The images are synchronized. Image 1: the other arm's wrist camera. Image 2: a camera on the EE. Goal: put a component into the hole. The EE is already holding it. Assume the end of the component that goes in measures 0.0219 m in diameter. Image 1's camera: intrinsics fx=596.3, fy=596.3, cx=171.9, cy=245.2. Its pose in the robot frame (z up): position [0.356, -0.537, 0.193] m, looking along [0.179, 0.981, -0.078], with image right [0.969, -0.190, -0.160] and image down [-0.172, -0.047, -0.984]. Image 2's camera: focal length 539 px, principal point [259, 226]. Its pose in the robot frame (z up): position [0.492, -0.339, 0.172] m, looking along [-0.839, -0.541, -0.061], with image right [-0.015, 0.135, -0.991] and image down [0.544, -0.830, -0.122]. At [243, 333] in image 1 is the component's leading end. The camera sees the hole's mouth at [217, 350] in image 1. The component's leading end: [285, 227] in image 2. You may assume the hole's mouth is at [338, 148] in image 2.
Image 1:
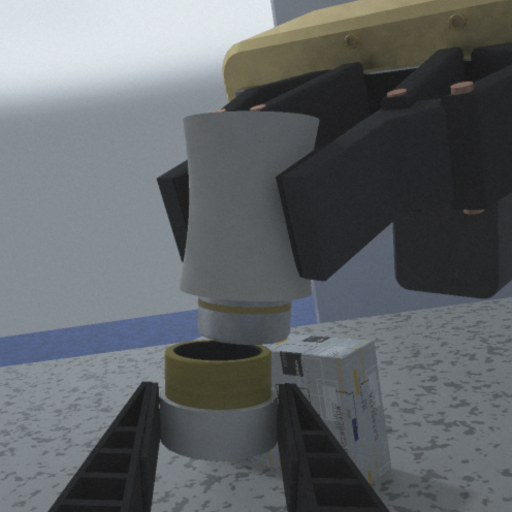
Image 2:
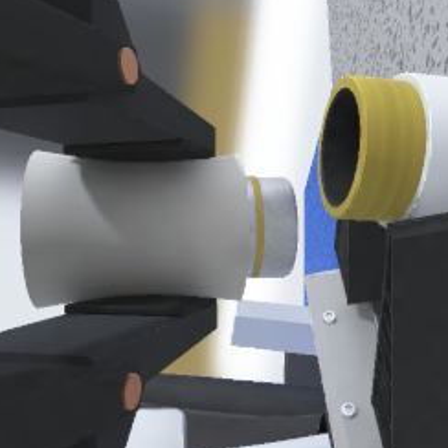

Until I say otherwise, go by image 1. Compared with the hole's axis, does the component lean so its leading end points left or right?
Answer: Left
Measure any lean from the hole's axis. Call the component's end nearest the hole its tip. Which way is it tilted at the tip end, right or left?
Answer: left
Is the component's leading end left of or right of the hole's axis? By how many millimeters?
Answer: Right, 7 mm
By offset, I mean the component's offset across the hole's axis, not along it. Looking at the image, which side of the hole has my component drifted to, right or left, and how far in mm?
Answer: Right, 7 mm
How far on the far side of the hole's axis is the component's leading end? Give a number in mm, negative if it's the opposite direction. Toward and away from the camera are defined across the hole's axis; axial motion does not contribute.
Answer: -18
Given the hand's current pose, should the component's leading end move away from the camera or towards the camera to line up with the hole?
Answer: Away
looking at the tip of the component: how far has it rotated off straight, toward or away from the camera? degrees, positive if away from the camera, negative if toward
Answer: +2°
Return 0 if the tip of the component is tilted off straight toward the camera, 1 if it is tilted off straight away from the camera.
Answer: 1
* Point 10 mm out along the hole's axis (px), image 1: [217, 313]
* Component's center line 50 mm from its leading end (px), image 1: [250, 121]
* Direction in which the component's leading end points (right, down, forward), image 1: [-0.02, 1.00, 0.08]
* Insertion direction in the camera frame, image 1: [0.01, 1.00, 0.05]
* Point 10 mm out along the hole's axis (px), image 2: [290, 144]
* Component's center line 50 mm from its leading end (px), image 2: [40, 229]
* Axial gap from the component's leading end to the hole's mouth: 8 mm
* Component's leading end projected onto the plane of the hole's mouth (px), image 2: [321, 228]
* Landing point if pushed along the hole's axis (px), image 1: [243, 366]
